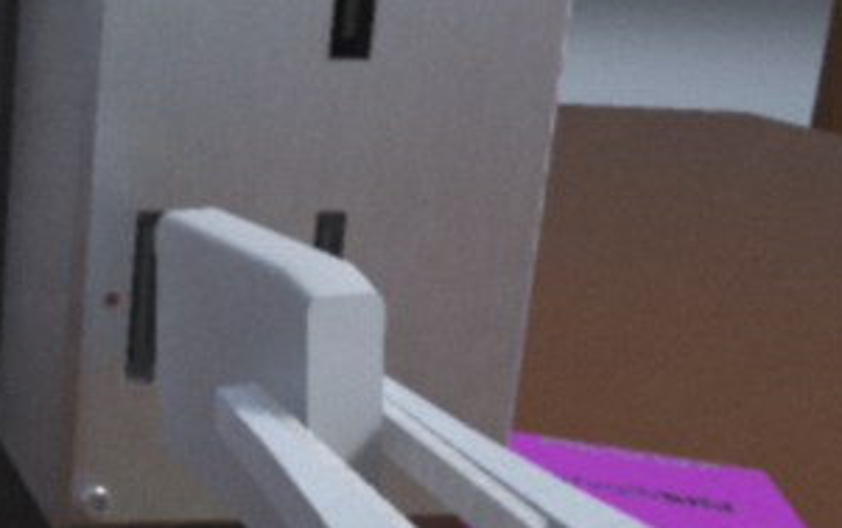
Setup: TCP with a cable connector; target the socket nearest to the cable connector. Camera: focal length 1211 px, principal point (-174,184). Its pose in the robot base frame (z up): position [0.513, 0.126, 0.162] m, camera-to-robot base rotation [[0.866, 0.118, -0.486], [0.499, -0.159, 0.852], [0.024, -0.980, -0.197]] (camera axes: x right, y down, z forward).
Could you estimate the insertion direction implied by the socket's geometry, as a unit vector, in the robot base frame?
[-0.58, 0.81, 0.00]

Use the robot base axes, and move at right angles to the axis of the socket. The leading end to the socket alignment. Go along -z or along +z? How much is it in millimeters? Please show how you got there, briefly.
Move right ≈ -0.2 mm, along [0.81, 0.58, 0.02]
Move down in the image ≈ 0.2 mm, along [0.02, 0.01, -1.00]
z: -0.2 × 0.02 + 0.2 × -1.0 = -0.2 mm
Answer: -z, 0.2 mm

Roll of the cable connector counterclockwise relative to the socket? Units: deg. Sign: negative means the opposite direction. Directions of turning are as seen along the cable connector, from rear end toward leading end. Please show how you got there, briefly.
Across its leading end, its midline runs from (169,224) to (171,406)
Matched to the socket, that would run from (176,224) to (164,406)
So it's rolled about 4° counterclockwise
Answer: 4

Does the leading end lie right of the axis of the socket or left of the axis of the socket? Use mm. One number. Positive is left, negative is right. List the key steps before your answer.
Leading end at (170,316), socket at (145,298)
Gap along the axis ≈ 9.2 mm
Pushed straight in, it lands at (146,297)
Its miss has a component of 1.0 px right
Scale that way ≈ 6.66 px/mm
Offset = 1.0 / 6.66 = 0.2 mm
Answer: -0.2

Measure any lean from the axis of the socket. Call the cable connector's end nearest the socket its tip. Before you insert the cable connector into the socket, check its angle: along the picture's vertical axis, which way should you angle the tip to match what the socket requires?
Up

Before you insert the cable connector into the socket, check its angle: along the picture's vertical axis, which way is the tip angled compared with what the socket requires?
Down

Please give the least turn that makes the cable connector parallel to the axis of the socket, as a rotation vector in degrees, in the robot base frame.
[2, 2, 0]
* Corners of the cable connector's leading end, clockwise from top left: (154,225), (183,223), (185,404), (157,407)
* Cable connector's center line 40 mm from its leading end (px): (314,414)
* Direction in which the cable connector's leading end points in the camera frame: [-0.10, -0.15, 0.98]
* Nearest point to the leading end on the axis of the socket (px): (169,318)
